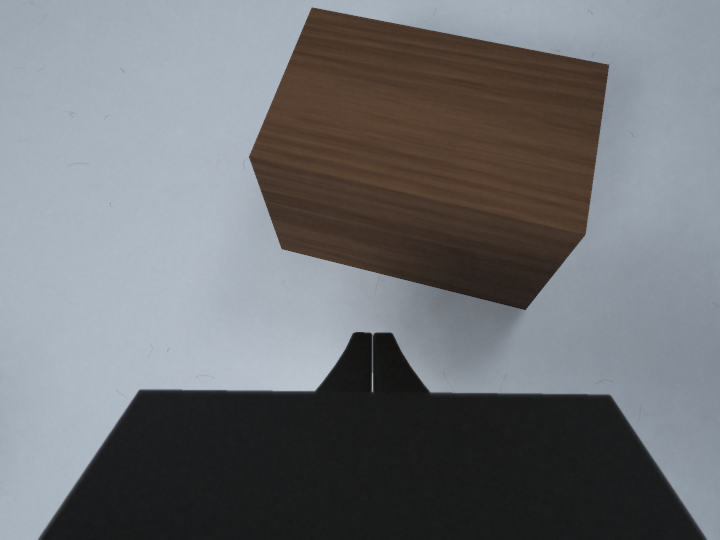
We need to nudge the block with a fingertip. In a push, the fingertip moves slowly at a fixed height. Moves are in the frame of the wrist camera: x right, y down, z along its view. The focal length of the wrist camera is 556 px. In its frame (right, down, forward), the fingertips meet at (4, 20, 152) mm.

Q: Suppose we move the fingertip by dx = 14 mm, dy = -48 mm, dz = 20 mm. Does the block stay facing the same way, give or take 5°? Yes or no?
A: Yes
